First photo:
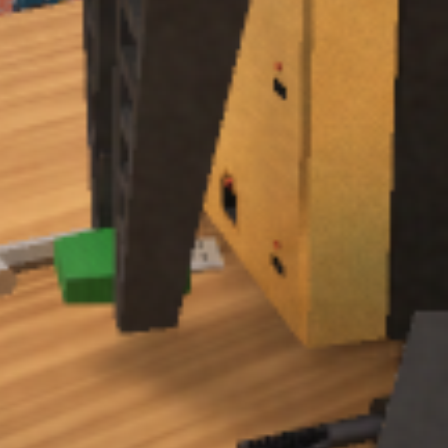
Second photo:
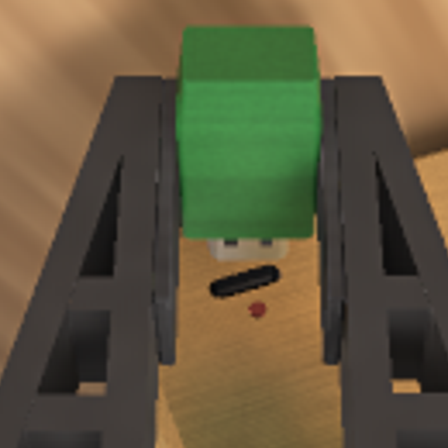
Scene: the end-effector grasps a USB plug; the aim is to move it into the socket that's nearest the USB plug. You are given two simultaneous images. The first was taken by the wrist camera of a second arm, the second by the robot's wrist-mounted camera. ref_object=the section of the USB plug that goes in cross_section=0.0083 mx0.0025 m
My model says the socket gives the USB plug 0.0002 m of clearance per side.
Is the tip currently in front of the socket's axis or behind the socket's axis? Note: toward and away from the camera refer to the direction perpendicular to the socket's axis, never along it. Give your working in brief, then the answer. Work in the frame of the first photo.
The first photo: tip at [219, 253], socket at [277, 265]
The second photo: tip at [248, 251], socket at [245, 281]
Let g be the gap along the axis, d the offset away from the first photo's camera, and s the offset downward in the first photo
s ≈ -3.3 mm
In the first photo it looks 10.8 mm out along the axis: 0.96 g + 0.26 d = 10.8
In the second photo it looks 0.4 mm across the axis (right is positive): 0.73 d - 0.68 s = 0.4
Solving: g = 11.9 mm, d = -2.5 mm
Answer: In front
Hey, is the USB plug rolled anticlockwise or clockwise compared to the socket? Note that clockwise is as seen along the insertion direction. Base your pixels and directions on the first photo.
Clockwise
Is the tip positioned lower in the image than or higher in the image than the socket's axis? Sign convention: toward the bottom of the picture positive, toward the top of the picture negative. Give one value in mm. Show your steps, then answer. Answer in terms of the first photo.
Tip at [219, 253], socket at [277, 265]
Gap along the axis ≈ 11.9 mm
Pushed straight in, it lands at [279, 247]
Its miss has a component of 17.5 px toward the top of the picture
Scale that way ≈ 5.22 px/mm
Offset = 17.5 / 5.22 = 3.4 mm
Answer: -3.4
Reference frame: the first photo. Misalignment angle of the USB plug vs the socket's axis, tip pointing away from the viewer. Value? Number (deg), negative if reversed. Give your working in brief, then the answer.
If it were straight, the USB plug would be seen about 77° from end-on
It's seen about 77° from end-on
Its tail end leans 77 - 77 = 0°
Answer: 0
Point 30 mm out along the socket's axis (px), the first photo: [125, 282]
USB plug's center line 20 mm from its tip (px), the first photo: [115, 265]
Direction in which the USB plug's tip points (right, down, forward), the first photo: [0.92, -0.11, 0.38]
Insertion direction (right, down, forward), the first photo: [0.92, -0.11, 0.38]
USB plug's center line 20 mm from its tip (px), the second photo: [248, 129]
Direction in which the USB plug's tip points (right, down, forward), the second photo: [-0.02, 0.60, 0.80]
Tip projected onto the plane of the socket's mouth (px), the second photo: [248, 312]
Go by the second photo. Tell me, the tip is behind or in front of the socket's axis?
In front
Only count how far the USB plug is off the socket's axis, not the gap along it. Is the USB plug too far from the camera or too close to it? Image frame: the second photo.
Too close to the camera, by 4.2 mm.
